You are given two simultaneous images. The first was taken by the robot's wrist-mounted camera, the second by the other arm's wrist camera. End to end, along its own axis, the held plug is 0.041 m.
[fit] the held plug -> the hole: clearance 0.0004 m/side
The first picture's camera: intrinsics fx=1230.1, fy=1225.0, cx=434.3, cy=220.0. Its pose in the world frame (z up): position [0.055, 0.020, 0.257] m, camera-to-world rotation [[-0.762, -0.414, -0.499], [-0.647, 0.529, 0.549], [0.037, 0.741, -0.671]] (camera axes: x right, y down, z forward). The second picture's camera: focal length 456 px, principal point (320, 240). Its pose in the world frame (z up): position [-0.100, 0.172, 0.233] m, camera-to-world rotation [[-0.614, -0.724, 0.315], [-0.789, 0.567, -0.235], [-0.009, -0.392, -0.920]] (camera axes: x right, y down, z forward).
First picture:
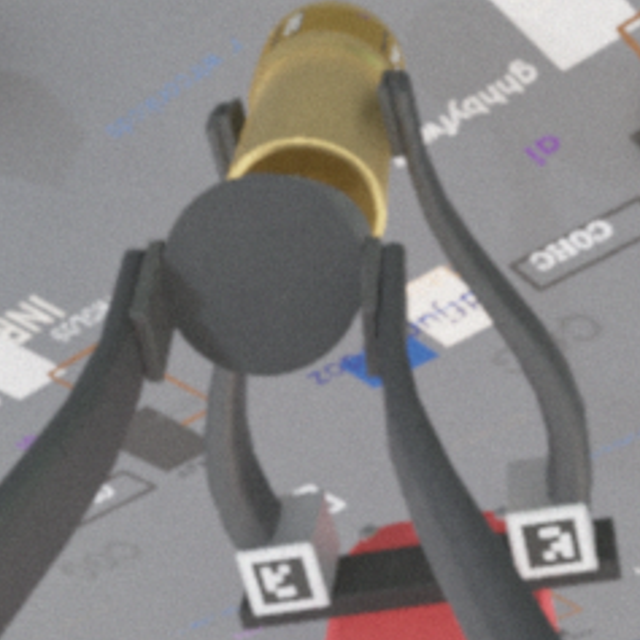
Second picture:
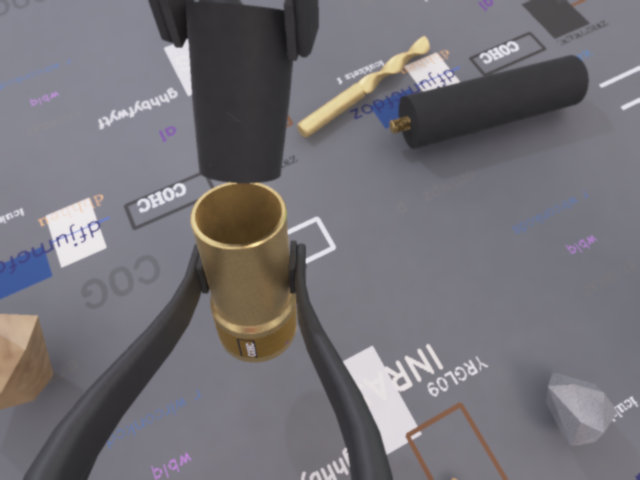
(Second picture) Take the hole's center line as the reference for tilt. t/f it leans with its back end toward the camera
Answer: false
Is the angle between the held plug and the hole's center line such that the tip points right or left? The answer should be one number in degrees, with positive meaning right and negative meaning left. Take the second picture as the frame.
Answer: -9
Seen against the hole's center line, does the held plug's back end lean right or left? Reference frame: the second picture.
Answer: right
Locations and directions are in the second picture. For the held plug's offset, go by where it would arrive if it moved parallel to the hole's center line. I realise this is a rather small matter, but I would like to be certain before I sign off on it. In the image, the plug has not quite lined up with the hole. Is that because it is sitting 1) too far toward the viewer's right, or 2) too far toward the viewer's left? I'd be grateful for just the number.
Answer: 1
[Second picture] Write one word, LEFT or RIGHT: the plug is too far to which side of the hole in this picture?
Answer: RIGHT
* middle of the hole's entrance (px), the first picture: (303, 214)
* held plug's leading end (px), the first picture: (305, 249)
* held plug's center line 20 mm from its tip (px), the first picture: (286, 260)
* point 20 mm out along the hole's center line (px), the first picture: (291, 273)
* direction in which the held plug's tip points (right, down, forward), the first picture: [0.03, -0.06, 1.00]
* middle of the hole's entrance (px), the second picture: (238, 211)
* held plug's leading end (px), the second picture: (240, 172)
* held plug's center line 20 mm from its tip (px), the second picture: (241, 98)
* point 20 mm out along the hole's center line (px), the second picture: (230, 159)
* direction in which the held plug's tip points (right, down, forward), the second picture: [-0.08, 0.92, 0.38]
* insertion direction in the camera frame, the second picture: [-0.02, 0.66, 0.75]
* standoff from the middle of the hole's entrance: 14.8 mm
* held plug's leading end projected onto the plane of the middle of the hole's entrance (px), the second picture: (246, 209)
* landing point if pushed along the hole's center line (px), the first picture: (313, 206)
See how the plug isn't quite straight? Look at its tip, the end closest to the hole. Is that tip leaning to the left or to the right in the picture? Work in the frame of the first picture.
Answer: Right
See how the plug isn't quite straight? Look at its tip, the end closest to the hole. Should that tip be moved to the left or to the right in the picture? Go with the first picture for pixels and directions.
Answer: Left
